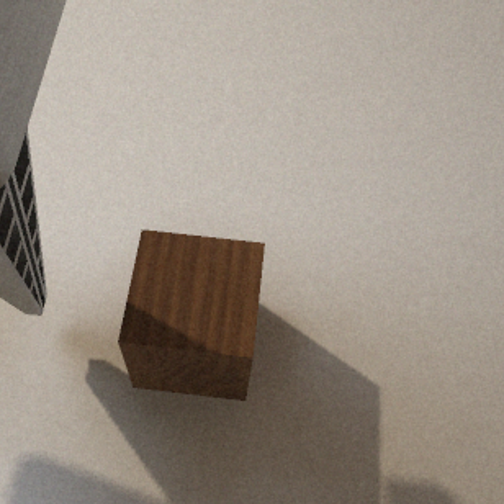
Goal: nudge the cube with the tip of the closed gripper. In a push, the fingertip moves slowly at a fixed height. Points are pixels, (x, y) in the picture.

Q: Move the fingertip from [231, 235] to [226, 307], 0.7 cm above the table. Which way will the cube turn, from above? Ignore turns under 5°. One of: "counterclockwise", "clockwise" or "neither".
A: clockwise

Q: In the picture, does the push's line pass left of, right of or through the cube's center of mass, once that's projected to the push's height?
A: Right of it
